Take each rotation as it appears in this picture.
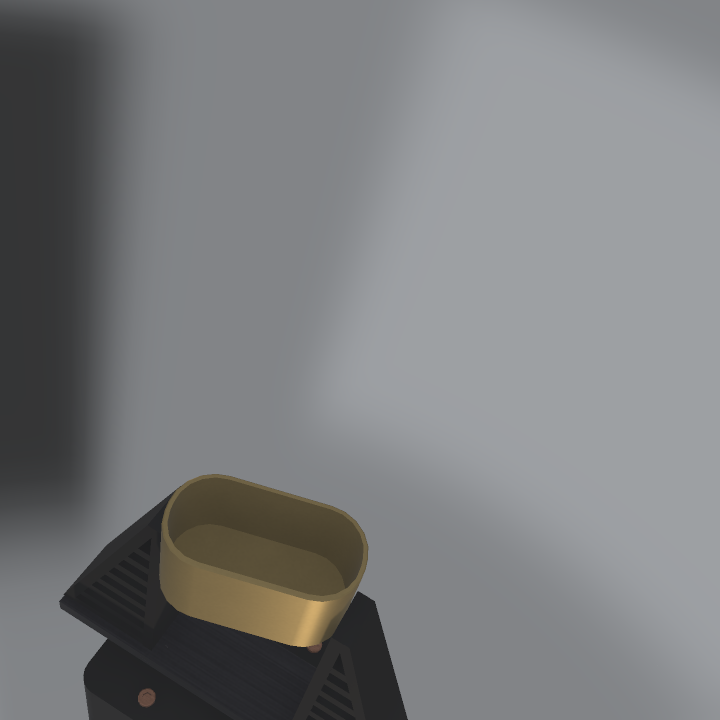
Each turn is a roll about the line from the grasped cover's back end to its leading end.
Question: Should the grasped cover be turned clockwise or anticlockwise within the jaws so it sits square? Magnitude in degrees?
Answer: clockwise, 16°
